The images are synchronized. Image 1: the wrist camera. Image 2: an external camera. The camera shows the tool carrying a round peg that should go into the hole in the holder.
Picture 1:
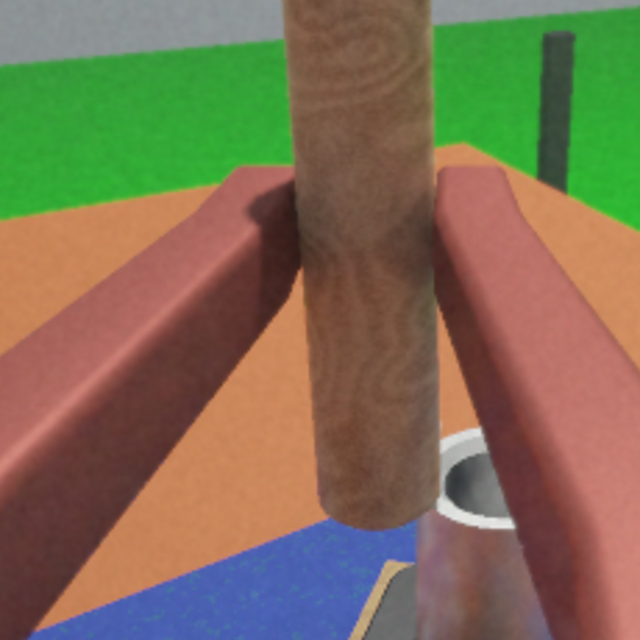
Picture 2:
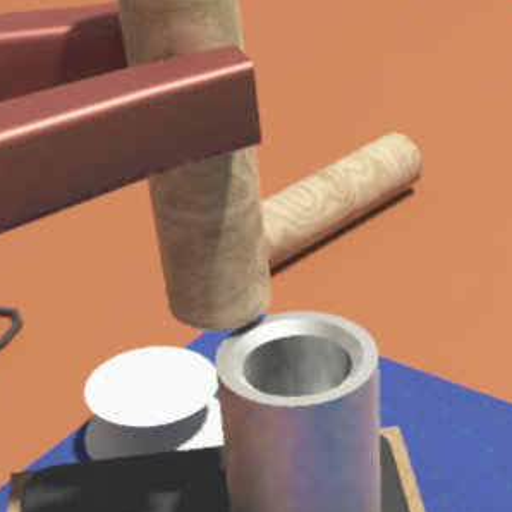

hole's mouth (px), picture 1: [502, 473]
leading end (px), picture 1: [380, 499]
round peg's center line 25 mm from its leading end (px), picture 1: [374, 358]
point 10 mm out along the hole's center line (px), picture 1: [504, 420]
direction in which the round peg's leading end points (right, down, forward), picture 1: [-0.02, 0.93, 0.37]
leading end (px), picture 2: [221, 309]
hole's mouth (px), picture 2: [296, 356]
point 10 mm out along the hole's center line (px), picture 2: [293, 307]
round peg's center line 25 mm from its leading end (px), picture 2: [204, 185]
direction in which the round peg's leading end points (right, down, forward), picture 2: [0.06, 0.83, 0.56]
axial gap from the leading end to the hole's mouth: 0.4 mm
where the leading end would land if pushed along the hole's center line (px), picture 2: [221, 311]
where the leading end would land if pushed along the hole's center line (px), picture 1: [380, 502]

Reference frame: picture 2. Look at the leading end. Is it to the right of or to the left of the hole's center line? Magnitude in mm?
left, 12.5 mm

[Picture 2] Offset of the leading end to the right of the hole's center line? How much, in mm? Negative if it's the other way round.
-12.5

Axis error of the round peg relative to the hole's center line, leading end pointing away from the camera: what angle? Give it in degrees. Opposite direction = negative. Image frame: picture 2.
-1

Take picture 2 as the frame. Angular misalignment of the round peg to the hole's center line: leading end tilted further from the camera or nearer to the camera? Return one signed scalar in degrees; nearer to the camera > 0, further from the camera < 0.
1

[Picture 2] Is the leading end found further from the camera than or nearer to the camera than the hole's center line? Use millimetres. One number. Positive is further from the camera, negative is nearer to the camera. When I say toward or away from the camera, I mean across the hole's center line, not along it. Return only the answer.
16.0

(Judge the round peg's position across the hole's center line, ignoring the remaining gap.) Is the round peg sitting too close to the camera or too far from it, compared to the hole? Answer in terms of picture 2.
Too far
